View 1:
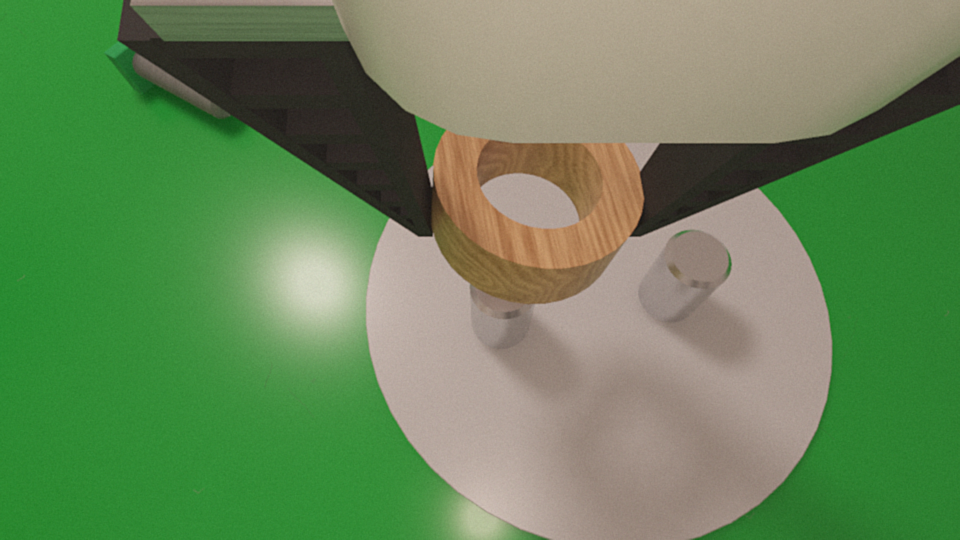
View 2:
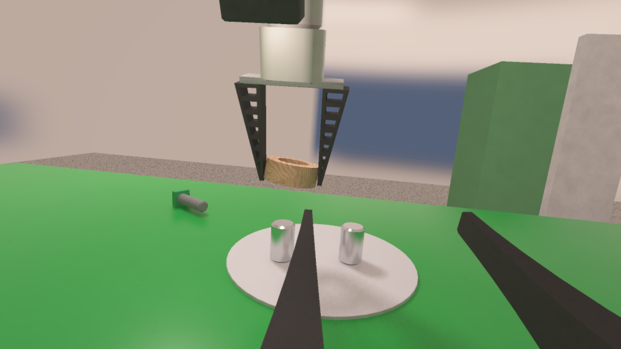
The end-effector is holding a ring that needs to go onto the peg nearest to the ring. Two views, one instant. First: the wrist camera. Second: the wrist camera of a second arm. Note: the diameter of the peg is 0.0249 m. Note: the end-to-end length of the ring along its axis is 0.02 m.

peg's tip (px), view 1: (504, 284)
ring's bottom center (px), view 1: (524, 218)
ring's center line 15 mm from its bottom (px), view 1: (535, 187)
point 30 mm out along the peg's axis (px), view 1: (507, 245)
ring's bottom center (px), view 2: (289, 181)
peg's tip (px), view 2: (283, 222)
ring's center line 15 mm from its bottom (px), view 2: (292, 166)
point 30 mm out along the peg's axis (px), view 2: (284, 194)
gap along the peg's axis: 44.4 mm
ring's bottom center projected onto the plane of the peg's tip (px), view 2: (287, 223)
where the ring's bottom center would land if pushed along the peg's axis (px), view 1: (515, 283)
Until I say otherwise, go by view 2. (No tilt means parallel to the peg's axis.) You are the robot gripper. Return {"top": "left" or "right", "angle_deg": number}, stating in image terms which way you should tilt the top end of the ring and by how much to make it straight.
{"top": "left", "angle_deg": 7.0}
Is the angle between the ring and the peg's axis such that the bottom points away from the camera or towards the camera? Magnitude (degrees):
0.7° towards
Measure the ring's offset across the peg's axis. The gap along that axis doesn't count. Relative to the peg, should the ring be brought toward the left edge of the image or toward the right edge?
It should be brought toward the left edge.
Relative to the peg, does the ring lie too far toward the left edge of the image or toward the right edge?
It lies too far toward the right edge.
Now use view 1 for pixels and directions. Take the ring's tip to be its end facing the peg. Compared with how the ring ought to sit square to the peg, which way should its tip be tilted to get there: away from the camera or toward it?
Away from the camera
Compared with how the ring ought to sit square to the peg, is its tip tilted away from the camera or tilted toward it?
Toward it
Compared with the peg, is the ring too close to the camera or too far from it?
Too far
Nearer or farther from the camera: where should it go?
nearer
